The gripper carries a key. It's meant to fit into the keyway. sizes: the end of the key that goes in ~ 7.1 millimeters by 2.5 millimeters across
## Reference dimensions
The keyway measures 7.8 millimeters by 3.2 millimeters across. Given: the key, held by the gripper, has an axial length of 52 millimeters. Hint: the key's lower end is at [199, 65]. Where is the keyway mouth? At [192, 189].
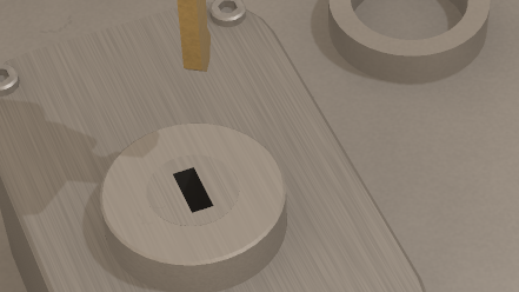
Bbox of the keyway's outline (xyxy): [172, 167, 213, 213]
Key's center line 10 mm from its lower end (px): [194, 12]
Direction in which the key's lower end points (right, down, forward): [-0.01, 0.57, 0.82]
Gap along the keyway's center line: 17 mm
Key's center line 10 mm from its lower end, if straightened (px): [194, 10]
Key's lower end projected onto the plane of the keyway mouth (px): [206, 147]
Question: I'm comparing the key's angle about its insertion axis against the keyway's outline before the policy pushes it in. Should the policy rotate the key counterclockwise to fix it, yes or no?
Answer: Yes.
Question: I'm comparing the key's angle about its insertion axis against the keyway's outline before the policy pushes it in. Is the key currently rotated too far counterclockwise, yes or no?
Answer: No.
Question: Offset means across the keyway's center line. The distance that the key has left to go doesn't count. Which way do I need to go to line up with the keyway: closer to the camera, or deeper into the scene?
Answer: Closer to the camera.
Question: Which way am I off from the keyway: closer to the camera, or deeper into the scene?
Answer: Deeper into the scene.
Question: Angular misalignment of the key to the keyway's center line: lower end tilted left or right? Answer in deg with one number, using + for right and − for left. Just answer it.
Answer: -0.2
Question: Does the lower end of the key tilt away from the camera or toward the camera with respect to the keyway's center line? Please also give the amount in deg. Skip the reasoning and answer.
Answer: Away, 2.1 deg
